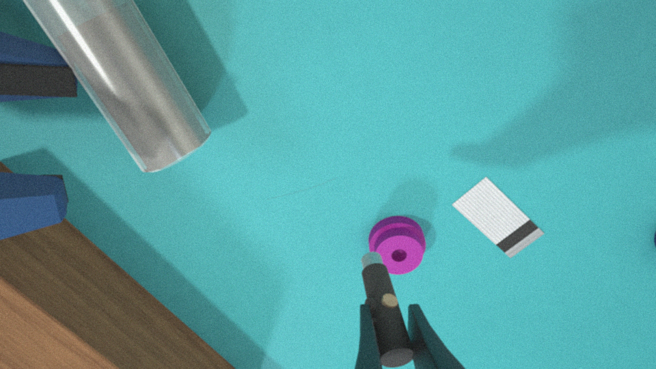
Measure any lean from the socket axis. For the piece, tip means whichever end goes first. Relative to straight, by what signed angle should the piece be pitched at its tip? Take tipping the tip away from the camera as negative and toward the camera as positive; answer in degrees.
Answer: -14°

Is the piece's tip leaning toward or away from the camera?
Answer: It's leaning toward the camera.

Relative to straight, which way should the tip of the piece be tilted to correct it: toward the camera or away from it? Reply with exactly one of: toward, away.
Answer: away

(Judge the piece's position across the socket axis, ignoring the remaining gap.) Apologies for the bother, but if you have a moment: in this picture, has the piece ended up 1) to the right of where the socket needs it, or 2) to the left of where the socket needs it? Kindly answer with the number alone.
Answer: 2

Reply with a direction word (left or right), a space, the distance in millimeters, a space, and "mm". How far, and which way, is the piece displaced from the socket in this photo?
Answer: left 9.3 mm

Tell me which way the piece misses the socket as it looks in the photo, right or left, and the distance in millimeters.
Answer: Left, 9.3 millimeters

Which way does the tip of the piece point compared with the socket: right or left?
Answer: Left

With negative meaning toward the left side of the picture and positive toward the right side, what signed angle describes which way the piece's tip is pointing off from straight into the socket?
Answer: -6°

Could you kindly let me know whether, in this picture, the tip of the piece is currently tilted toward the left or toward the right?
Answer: The tip is tilted toward the left.

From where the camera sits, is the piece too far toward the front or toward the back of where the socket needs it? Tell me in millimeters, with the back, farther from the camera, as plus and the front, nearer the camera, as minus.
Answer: -35.1 mm
